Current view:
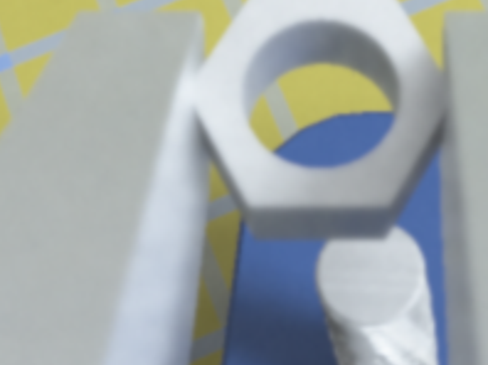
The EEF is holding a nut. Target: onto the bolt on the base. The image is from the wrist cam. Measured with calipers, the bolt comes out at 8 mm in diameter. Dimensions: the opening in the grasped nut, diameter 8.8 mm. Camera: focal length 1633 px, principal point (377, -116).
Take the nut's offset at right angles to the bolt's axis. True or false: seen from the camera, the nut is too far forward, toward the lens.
False

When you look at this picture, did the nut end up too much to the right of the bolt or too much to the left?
left

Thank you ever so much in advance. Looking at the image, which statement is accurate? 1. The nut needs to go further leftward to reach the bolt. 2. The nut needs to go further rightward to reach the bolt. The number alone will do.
2

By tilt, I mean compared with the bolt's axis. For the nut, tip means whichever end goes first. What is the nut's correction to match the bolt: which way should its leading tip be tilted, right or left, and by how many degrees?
Right, 4 degrees

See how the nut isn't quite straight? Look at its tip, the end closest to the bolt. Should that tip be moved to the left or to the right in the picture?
Right

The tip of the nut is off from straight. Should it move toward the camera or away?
toward

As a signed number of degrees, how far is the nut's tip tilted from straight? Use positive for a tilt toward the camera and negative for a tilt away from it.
-5°
